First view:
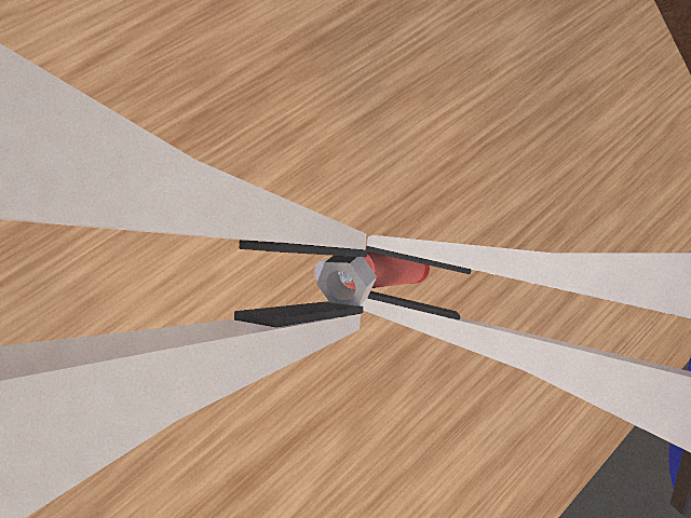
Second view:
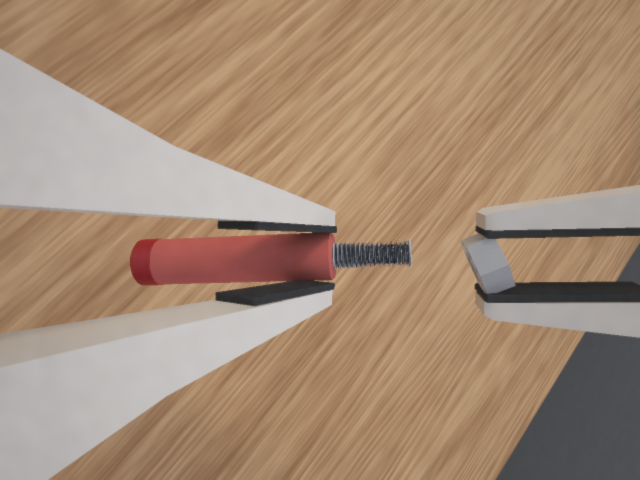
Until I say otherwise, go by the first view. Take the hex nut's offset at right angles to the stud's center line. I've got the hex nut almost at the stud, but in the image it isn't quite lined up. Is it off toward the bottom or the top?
bottom

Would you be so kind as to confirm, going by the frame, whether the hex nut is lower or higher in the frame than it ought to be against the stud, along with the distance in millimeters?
Lower, 1 mm

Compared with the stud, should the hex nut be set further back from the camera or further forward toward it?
Further back

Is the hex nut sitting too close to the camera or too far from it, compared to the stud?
Too close

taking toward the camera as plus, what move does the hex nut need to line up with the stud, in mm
-17 mm

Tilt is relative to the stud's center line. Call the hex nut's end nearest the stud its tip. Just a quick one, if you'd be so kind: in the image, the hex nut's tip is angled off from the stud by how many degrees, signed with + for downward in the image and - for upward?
-21.6°
